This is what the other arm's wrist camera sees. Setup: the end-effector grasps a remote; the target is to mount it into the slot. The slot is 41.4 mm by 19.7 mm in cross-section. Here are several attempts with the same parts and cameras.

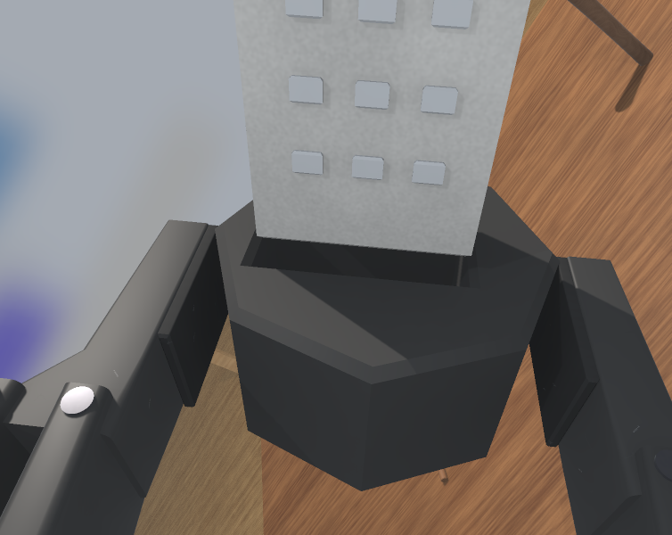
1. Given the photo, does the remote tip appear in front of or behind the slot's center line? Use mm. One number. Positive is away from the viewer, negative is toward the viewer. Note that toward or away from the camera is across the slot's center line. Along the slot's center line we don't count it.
0.3
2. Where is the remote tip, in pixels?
[366, 222]
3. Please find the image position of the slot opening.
[364, 240]

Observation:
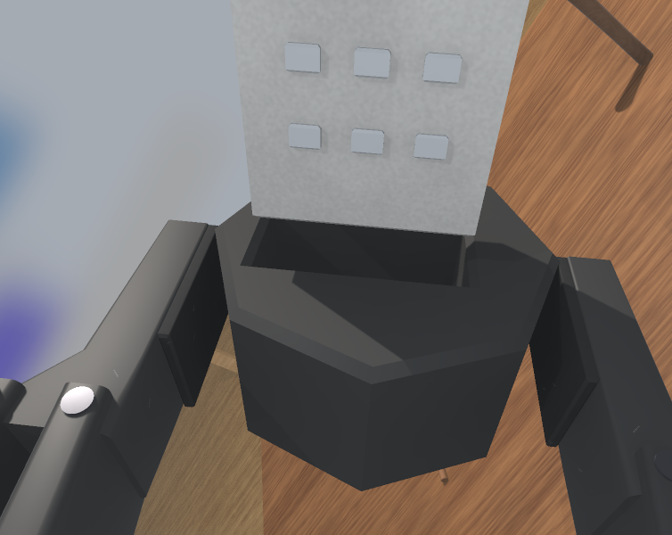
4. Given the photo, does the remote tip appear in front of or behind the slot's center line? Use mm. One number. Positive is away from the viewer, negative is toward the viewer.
0.0
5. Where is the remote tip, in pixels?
[366, 202]
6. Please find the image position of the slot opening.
[364, 240]

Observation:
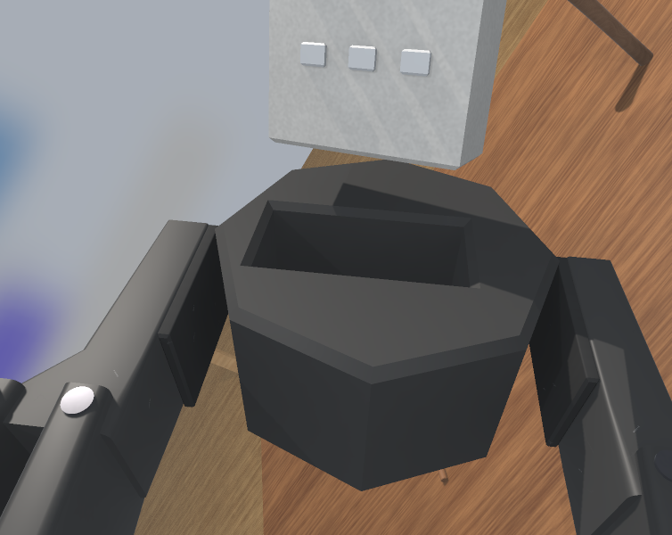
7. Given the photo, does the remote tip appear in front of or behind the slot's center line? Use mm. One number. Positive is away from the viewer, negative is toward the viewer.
12.1
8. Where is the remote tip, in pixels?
[375, 150]
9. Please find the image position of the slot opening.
[364, 240]

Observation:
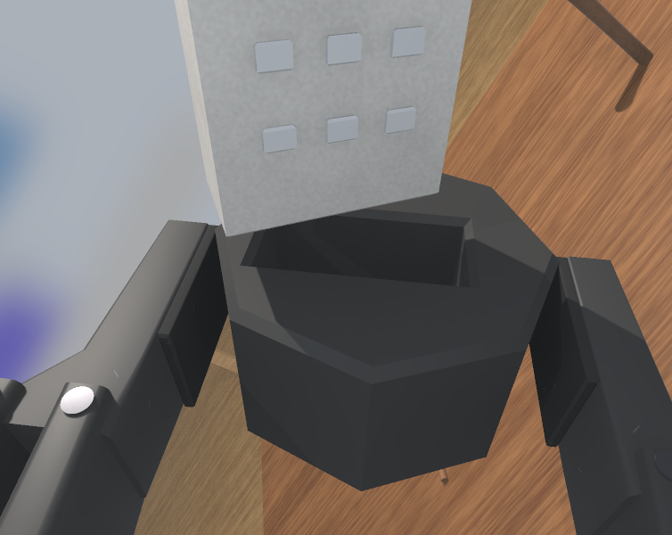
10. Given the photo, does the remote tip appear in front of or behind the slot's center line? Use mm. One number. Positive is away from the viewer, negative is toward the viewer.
0.1
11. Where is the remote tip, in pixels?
[322, 190]
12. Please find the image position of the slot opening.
[364, 240]

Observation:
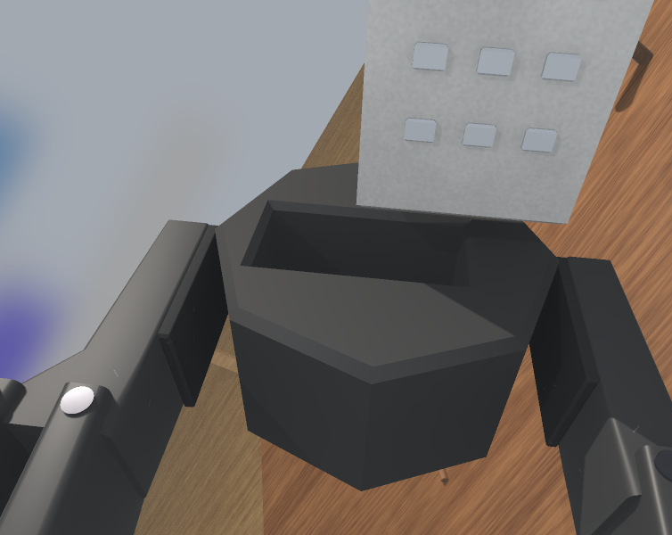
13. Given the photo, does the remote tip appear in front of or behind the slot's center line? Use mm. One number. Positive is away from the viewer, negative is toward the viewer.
8.5
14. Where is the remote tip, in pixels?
[457, 192]
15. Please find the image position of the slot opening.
[364, 240]

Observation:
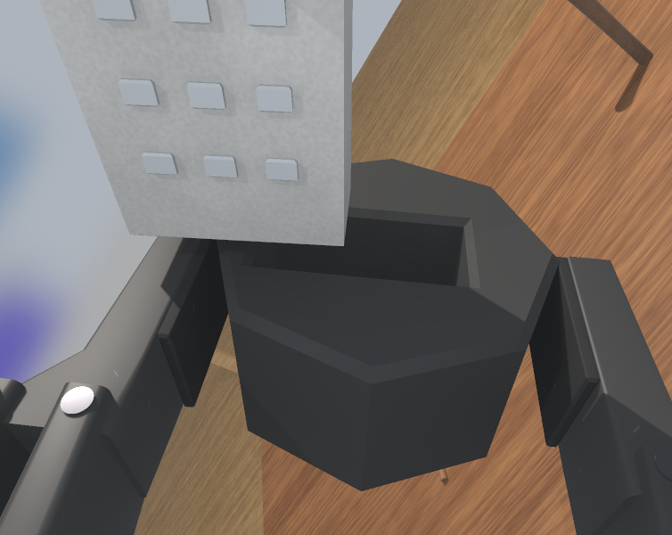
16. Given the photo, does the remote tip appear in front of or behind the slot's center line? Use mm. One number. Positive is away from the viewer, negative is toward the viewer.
2.9
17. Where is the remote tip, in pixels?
[246, 213]
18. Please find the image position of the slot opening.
[364, 240]

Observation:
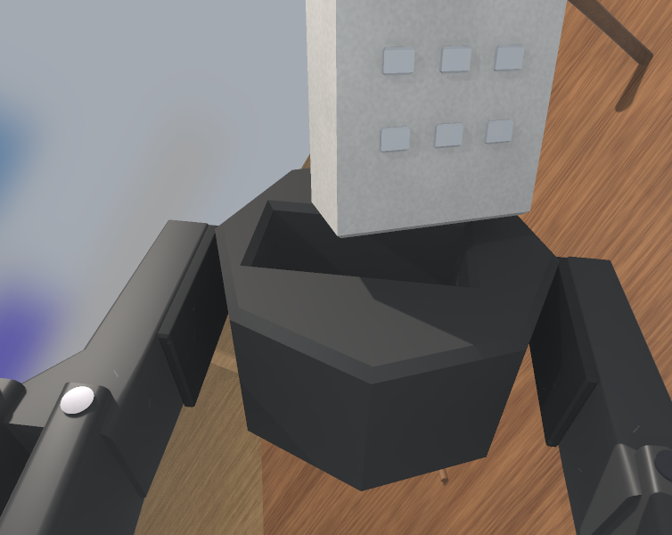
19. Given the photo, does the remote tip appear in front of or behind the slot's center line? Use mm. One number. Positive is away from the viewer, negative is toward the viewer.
4.1
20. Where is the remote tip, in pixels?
[418, 210]
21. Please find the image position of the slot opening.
[364, 240]

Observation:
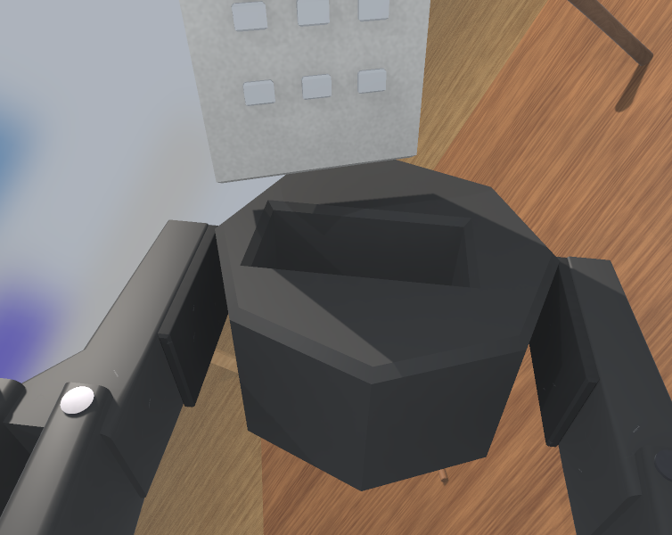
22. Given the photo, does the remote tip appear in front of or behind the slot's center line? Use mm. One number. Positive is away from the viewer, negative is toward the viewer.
14.1
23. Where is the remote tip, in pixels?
[311, 150]
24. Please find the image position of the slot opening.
[364, 240]
